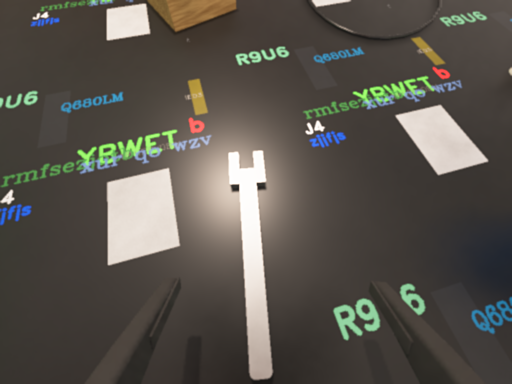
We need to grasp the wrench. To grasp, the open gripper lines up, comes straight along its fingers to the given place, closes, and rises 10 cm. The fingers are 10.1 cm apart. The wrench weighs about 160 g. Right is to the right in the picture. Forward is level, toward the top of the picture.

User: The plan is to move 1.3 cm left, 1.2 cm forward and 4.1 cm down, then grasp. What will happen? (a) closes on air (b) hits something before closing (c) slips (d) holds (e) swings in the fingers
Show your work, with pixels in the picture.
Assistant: Open fingertips: (182, 269) and (322, 271)
Their height above the table: 0.7 cm
Way in: clear.
The fingers overlap it by 0.5 cm from their tips.
Width at the pads: 1.3 cm
Once gripped, the pads press on it about 5° from head-on.
Weight: about 160 g
Center of mass: (251, 233)
The pads can hold that.
Answer: d

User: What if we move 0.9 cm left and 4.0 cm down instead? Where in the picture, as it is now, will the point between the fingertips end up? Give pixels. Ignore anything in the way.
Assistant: (257, 288)

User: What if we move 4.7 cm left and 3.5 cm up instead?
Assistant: (163, 277)

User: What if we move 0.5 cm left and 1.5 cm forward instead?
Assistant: (264, 256)
